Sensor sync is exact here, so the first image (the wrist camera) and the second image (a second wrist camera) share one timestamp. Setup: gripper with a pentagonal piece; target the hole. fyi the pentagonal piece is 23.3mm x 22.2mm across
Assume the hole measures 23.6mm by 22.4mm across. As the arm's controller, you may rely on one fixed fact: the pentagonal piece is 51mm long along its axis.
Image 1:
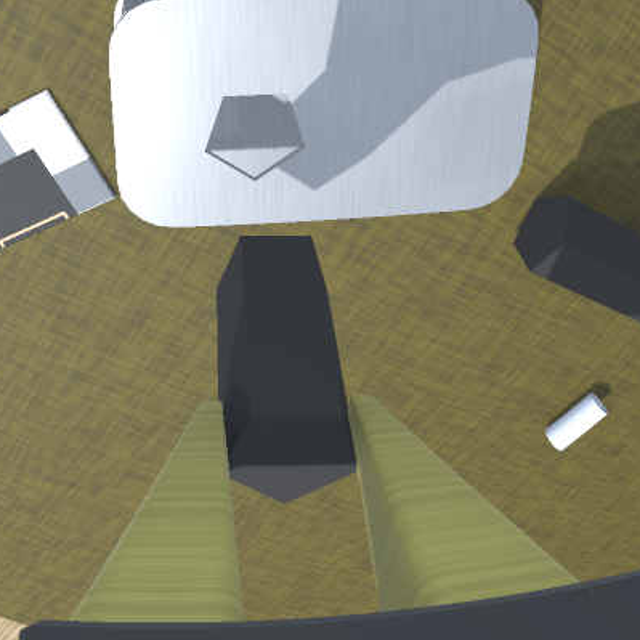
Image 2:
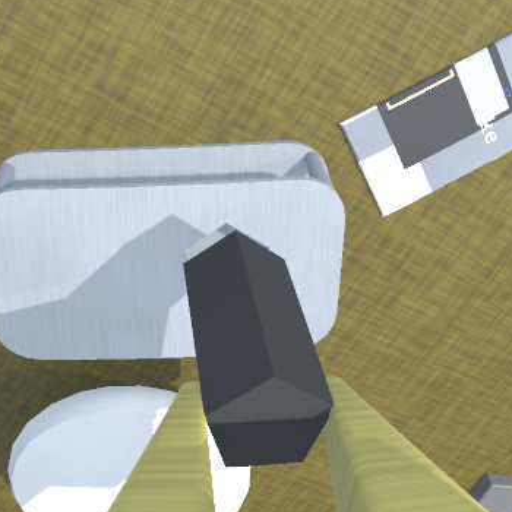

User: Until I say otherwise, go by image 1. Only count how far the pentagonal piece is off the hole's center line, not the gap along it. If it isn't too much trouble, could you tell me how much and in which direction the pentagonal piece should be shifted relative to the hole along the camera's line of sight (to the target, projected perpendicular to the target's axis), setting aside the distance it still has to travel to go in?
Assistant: 16.8 mm toward the camera

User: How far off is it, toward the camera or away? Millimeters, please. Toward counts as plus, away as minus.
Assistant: -16.8 mm

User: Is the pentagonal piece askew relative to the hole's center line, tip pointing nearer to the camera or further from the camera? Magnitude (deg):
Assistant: nearer, 1°

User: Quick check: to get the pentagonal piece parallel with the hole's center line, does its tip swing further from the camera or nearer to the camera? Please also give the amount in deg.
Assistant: further, 1°

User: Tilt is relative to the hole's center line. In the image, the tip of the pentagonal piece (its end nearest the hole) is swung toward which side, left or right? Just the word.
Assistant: right

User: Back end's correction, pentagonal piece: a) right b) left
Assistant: a
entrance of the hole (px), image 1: x=255, y=134
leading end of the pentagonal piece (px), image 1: x=273, y=274
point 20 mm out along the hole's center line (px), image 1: x=264, y=177
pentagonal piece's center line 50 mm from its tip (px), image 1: x=290, y=453
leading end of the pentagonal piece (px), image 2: x=233, y=275
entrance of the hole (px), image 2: x=226, y=261
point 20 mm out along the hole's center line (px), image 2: x=232, y=304
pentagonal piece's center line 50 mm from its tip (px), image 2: x=268, y=424
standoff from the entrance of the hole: 31.5 mm
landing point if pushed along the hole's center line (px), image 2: x=222, y=208
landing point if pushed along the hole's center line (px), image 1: x=258, y=197
